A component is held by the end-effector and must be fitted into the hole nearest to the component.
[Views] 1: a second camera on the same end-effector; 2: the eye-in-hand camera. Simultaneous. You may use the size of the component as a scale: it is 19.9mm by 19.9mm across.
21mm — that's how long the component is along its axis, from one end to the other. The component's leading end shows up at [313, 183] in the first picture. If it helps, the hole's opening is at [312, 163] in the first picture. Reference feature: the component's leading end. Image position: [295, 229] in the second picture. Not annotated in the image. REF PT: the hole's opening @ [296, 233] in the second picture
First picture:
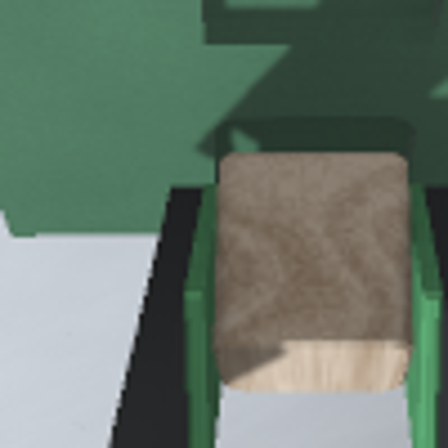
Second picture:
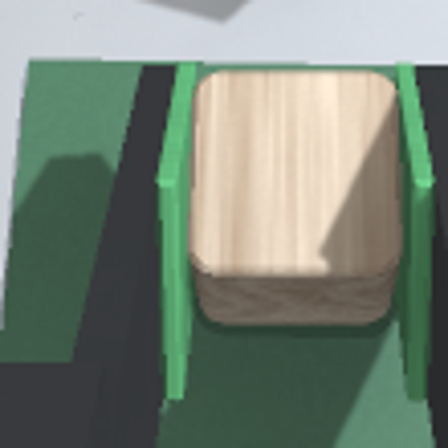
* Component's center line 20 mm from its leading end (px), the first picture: [313, 365]
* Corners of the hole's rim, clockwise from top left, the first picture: [211, 118], [419, 116], [402, 204], [217, 206]
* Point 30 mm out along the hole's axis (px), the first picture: [319, 434]
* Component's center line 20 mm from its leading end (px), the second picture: [295, 170]
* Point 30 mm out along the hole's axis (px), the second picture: [288, 168]
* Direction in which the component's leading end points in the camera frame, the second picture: [0.00, 0.47, 0.88]
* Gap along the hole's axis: 0.002 m
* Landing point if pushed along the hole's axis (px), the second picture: [295, 234]
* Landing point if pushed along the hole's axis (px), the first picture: [313, 163]
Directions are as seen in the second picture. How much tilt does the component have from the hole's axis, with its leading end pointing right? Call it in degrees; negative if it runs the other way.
-1.3
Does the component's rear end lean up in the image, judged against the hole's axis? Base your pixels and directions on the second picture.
Yes
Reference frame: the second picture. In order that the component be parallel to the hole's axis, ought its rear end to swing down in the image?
Yes
